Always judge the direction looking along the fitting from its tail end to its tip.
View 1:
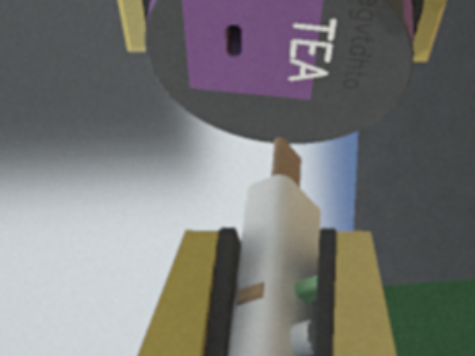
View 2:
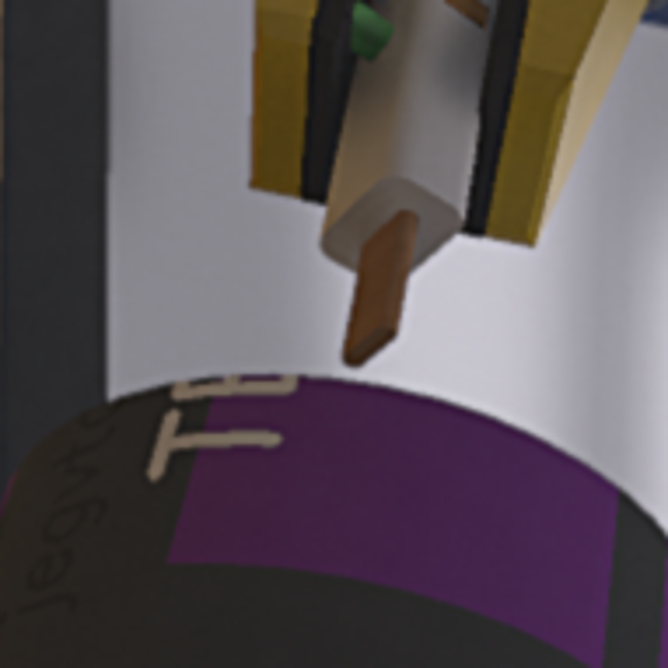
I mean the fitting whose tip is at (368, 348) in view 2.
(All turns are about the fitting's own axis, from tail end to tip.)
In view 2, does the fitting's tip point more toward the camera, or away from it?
Toward
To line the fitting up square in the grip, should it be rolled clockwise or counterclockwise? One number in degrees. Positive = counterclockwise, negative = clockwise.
-29
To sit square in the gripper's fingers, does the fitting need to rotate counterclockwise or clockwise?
Clockwise
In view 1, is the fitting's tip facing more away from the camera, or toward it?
Away
